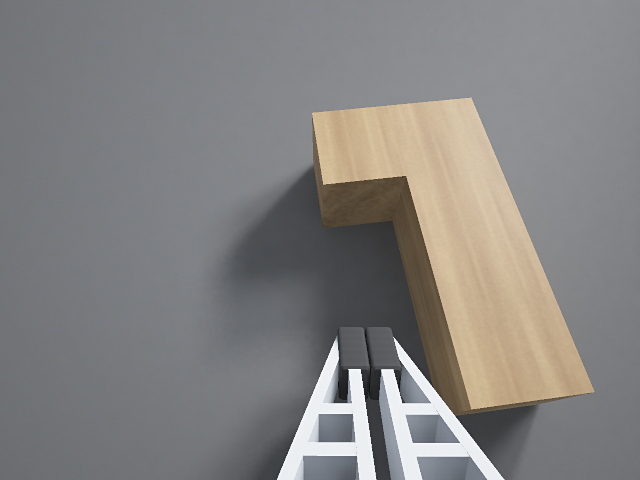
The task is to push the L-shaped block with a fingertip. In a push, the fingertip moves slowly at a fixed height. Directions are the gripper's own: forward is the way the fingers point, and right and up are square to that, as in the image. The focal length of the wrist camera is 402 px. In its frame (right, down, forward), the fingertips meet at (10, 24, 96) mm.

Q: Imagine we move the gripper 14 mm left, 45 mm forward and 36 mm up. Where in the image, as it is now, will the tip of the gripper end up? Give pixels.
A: (310, 153)

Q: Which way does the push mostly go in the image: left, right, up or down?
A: up

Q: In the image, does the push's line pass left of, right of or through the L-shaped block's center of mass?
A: Left of it

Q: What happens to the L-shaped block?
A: It slides, and turns clockwise by about 25° (seen from above).
